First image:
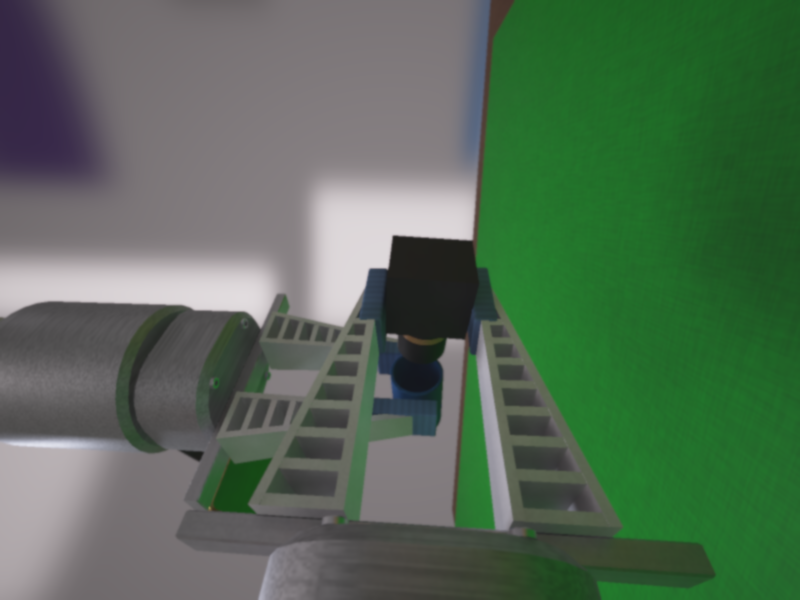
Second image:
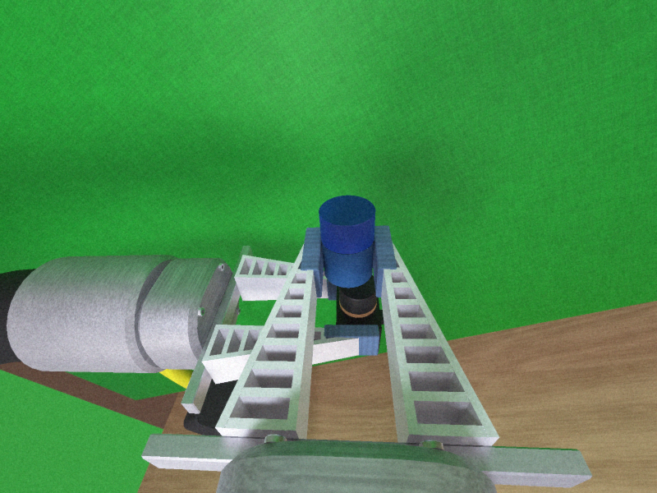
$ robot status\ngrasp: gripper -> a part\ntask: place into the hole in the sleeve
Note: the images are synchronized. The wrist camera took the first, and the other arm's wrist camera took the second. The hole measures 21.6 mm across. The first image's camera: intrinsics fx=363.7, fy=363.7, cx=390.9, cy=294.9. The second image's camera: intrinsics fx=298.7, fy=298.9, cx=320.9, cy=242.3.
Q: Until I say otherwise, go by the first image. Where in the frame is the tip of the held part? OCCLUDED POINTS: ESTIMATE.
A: [420, 345]

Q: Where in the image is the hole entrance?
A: [416, 371]

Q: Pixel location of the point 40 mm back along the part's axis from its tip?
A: [430, 276]

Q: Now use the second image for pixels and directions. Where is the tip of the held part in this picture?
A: [358, 283]

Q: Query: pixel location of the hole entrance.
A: [348, 270]

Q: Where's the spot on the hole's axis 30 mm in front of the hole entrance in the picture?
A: [348, 308]

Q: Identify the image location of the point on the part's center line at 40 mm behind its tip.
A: [357, 323]

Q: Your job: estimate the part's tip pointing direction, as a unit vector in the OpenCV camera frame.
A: [-0.07, -0.71, -0.70]

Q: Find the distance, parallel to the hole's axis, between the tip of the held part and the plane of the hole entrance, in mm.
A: 12 mm

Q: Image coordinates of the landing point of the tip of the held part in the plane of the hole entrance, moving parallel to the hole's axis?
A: [358, 267]

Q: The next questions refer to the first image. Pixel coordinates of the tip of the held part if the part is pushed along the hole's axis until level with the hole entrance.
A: [421, 362]

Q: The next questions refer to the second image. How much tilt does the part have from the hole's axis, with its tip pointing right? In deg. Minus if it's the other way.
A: 0

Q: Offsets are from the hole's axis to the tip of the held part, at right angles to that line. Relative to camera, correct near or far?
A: Near

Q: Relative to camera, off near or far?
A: Far

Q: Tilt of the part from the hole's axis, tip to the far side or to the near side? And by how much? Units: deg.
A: near side, 5 degrees

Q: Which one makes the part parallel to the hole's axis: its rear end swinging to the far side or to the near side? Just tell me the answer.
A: near side
